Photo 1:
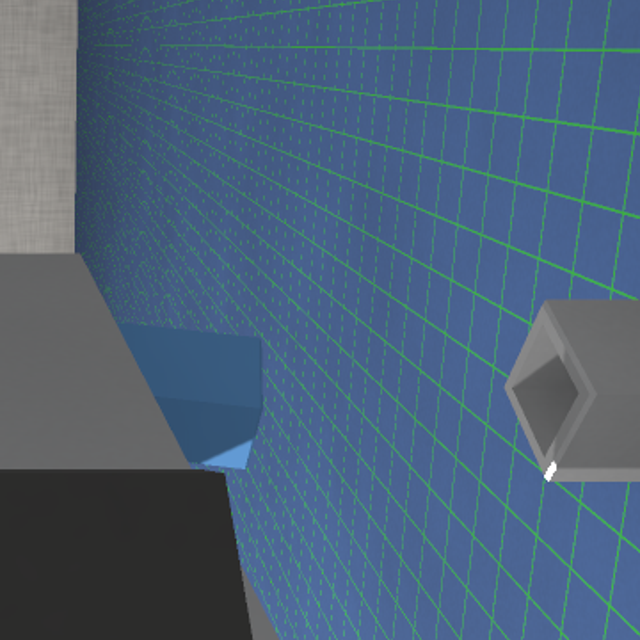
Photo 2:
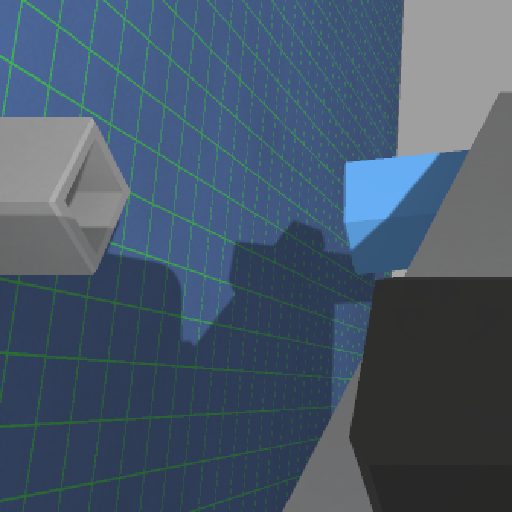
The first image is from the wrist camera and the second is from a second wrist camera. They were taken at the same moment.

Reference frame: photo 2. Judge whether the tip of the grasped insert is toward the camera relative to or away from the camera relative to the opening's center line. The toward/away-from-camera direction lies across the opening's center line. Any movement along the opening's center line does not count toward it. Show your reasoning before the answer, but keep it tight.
Photo 2: tip at (349, 218), opening at (95, 196)
Photo 1: tip at (254, 403), opening at (543, 390)
Let g be the gap along the axis, d the offset away from photo 2's camera, and s the offset downward in photo 2
s ≈ 2.7 mm
In photo 2 it looks 27.2 mm out along the axis: 0.89 g + 0.45 d - 0.01 s = 27.2
In photo 1 it looks 1.4 mm across the axis (down is positive): -0.99 d + 0.12 s = 1.4
Solving: g = 31.1 mm, d = -1.1 mm
Answer: Toward
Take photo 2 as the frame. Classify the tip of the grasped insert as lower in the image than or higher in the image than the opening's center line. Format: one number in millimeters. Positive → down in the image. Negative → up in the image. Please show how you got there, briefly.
Tip at (349, 218), opening at (95, 196)
Gap along the axis ≈ 31.1 mm
Pushed straight in, it lands at (90, 218)
Its miss has a component of 22.6 px down in the image
Scale that way ≈ 8.28 px/mm
Offset = 22.6 / 8.28 = 2.7 mm
Answer: 2.7
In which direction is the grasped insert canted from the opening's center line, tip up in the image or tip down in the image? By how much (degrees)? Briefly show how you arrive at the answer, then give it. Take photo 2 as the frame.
Tip at (349, 218)
10 mm back along its center line: (433, 209)
If it were straight, that would be at (432, 218)
The difference has a component of 8.7 px up in the image
At about 8.29 px/mm, that's 8.7 / 8.29 = 1.0 mm
Its back end leans asin(1.0 / 10) = 6° that way, so its tip points down in the image
Answer: Down, 6 degrees
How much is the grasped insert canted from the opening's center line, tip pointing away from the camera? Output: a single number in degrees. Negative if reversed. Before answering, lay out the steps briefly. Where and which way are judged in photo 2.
Tip at (349, 218)
10 mm back along its center line: (433, 209)
If it were straight, that would be at (432, 218)
The difference has a component of 1.1 px away from the camera
At about 1.06 px/mm, that's 1.1 / 1.06 = 1.0 mm
Its back end leans asin(1.0 / 10) = 6° that way, so its tip points toward the camera
Answer: -6
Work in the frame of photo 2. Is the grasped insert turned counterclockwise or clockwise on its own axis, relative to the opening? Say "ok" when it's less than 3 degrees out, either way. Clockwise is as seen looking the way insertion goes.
ok
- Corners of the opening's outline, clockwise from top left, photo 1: (542, 323), (578, 393), (544, 457), (512, 388)
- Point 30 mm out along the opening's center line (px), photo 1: (259, 390)
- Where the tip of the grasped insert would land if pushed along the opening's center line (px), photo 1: (556, 403)
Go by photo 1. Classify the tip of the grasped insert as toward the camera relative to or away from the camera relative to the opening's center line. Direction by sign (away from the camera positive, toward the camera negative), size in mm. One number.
-2.6
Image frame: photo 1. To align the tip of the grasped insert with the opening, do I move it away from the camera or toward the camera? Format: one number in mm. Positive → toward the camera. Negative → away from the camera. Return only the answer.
-2.6
